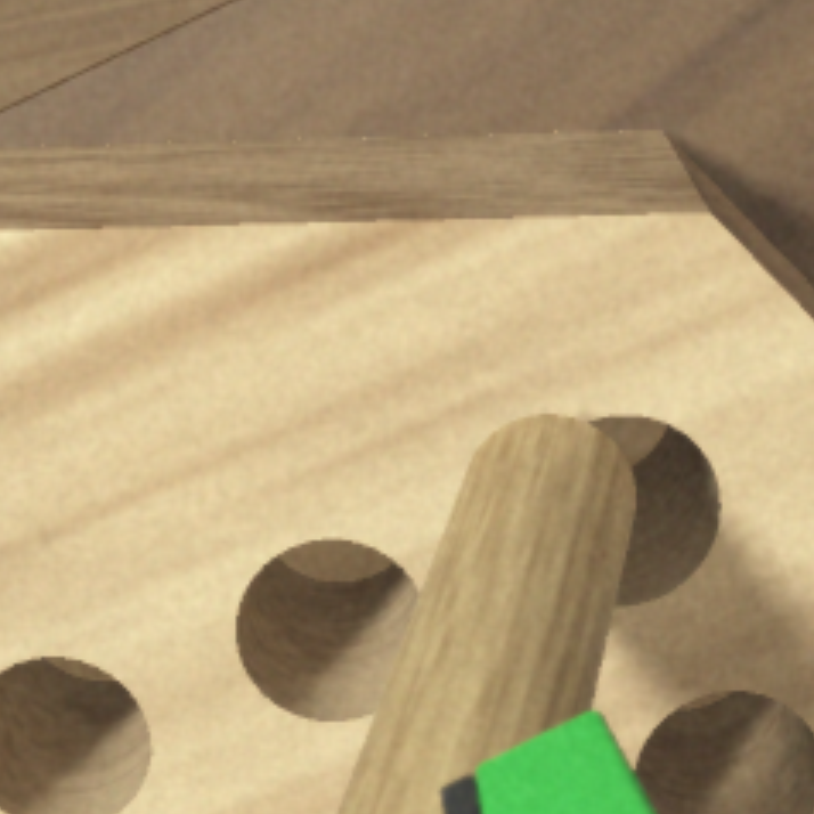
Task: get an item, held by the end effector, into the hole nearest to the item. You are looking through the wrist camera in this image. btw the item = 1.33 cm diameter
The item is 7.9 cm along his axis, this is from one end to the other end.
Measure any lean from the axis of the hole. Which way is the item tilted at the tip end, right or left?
Right
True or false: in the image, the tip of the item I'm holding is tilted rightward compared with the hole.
True
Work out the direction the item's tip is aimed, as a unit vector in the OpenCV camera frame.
[0.20, -0.52, 0.83]
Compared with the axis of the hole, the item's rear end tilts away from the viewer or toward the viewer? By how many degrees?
away, 2°
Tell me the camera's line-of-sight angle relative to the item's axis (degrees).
22°
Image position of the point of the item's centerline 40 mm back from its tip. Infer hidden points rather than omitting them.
(480,727)
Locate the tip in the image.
(550,493)
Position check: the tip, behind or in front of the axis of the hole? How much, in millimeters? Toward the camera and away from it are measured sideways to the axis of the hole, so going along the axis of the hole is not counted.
in front, 5 mm
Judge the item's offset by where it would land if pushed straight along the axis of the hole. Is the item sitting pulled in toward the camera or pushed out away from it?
Pulled in toward the camera, 5 mm.
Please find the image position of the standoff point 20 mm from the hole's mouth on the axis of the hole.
(643,595)
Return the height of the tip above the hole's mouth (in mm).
6 mm
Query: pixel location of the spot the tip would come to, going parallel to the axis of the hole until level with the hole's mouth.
(546,471)
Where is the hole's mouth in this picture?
(620,512)
